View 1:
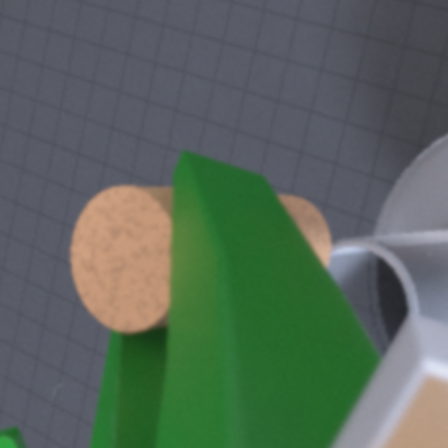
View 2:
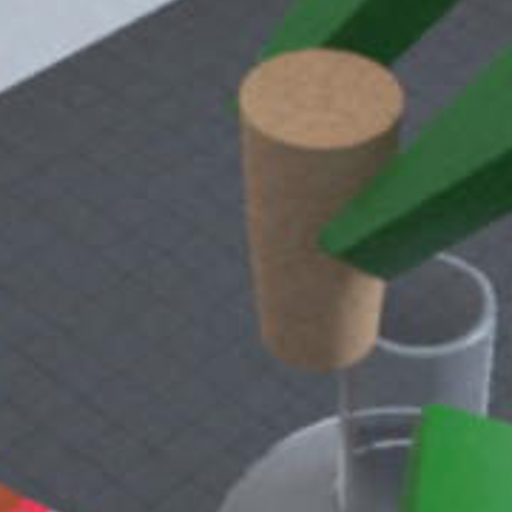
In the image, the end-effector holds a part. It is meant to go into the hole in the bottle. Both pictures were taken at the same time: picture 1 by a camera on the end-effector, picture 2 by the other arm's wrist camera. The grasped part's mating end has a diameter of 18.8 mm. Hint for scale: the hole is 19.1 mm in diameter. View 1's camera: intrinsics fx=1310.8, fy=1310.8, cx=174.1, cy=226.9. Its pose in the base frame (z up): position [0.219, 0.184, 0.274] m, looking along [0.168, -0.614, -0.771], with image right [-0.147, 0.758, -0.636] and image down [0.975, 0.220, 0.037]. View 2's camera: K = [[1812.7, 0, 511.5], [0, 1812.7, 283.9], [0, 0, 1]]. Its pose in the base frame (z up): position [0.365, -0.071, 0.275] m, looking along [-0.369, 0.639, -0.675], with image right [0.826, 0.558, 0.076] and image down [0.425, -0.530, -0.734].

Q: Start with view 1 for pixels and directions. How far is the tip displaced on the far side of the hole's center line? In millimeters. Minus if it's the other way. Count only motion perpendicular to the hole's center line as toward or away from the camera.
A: 10
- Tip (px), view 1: [289, 244]
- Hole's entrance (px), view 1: [354, 308]
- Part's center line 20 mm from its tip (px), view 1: [212, 251]
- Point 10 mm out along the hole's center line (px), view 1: [318, 314]
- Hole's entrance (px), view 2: [418, 300]
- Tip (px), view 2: [319, 330]
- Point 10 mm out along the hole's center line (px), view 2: [421, 246]
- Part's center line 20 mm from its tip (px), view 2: [320, 219]
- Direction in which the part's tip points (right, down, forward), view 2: [-0.08, 0.73, 0.67]
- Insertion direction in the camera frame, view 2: [-0.08, 0.73, 0.68]
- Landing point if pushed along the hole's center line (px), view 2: [319, 331]
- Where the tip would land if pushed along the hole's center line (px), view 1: [289, 244]
